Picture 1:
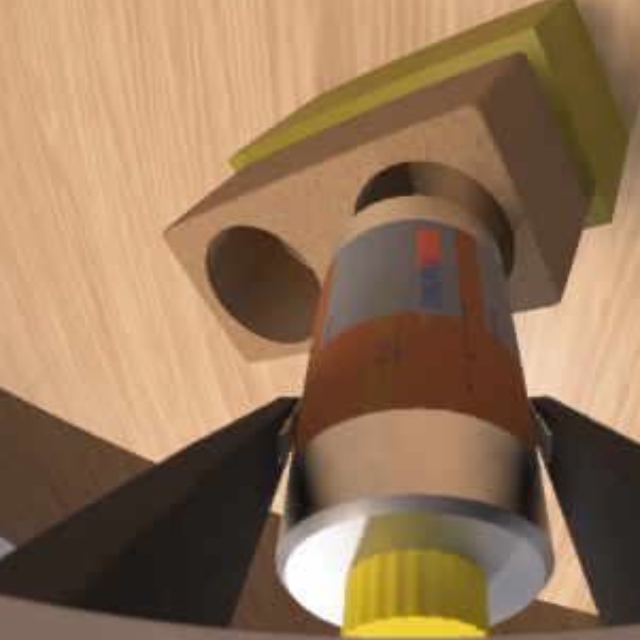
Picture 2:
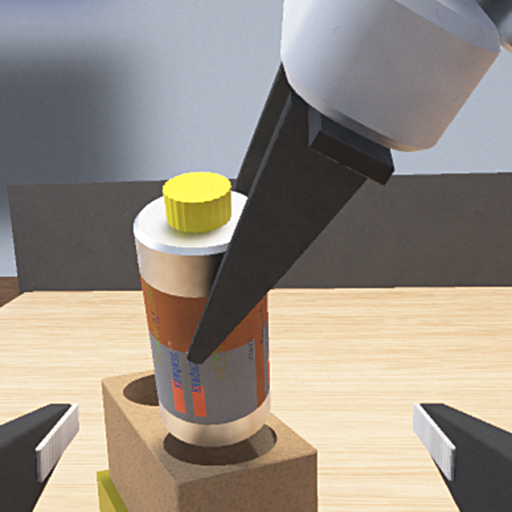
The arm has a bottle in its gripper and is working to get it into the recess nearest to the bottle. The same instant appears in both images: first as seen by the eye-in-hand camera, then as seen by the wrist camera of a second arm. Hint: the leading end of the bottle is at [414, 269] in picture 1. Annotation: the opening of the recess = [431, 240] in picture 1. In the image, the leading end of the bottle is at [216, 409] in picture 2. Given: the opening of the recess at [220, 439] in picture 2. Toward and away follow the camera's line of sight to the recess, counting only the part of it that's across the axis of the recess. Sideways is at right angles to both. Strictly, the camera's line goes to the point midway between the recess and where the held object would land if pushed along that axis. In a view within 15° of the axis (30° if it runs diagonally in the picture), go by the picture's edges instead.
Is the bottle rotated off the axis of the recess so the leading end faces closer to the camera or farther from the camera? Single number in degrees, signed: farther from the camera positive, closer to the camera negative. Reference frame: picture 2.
21

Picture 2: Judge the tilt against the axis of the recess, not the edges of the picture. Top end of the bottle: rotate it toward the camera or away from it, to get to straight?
Away

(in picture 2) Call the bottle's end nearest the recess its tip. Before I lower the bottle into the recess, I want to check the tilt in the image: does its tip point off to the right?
Yes

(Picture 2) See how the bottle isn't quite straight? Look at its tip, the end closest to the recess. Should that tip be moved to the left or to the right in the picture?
Left

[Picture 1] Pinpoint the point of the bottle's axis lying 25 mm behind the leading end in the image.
[414, 325]

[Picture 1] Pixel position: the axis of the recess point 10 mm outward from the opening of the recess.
[419, 257]

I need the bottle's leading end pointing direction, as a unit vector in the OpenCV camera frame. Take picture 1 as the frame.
[-0.01, -0.60, 0.80]

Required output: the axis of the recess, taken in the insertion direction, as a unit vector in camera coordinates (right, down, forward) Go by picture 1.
[0.34, -0.57, 0.74]

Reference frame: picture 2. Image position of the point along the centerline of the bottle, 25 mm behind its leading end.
[212, 366]

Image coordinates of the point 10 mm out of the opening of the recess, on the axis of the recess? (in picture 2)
[219, 418]

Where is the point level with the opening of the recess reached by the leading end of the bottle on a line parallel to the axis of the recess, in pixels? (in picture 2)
[217, 439]

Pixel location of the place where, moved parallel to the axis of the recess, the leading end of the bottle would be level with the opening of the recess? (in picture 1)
[432, 243]
